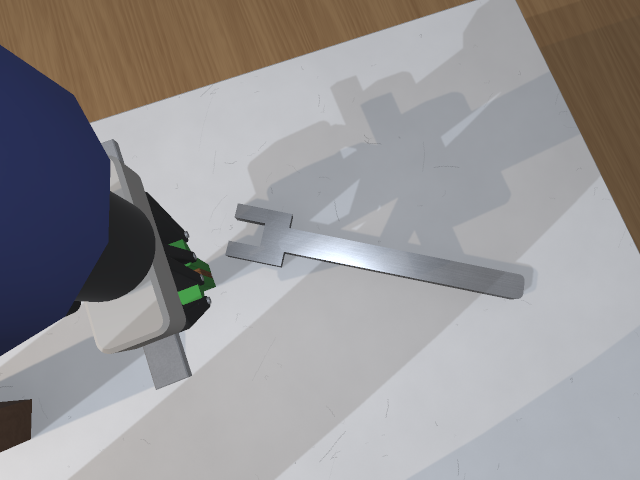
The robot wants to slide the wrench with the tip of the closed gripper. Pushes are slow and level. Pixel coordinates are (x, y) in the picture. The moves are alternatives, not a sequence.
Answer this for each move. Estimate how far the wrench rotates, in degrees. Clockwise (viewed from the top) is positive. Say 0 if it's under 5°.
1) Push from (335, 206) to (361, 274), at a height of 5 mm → -14
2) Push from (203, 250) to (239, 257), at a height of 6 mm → 0
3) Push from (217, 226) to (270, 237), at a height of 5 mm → 0
